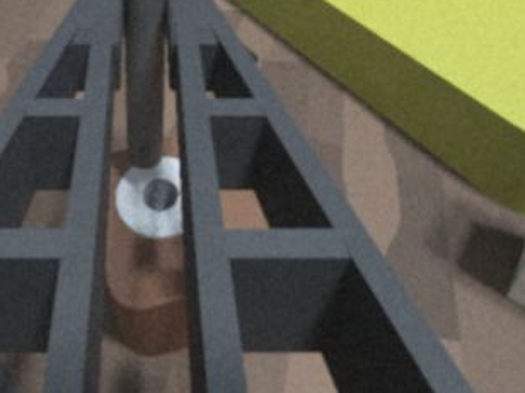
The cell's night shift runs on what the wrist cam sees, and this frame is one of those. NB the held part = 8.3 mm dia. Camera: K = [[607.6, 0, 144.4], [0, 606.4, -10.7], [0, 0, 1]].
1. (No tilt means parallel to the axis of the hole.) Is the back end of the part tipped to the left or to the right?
right

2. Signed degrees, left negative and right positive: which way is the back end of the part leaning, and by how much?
+7°
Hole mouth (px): (160, 194)

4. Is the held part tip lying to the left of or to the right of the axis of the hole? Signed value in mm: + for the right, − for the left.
-2
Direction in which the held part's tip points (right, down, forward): [0.00, 0.84, 0.55]
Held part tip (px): (144, 155)
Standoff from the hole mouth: 7 mm
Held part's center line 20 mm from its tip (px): (144, 90)
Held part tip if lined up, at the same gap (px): (157, 175)
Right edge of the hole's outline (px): (178, 191)
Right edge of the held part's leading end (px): (162, 153)

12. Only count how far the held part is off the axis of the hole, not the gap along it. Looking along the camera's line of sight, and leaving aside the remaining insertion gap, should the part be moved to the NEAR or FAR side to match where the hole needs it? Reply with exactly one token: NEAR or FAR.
NEAR

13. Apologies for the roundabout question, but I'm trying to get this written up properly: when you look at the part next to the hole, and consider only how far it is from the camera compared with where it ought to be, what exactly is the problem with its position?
It's too far from the camera
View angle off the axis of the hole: 33°
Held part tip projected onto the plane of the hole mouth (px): (148, 174)

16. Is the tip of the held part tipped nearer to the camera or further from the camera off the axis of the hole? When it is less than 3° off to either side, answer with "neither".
Nearer
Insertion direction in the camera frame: [0.11, 0.77, 0.63]
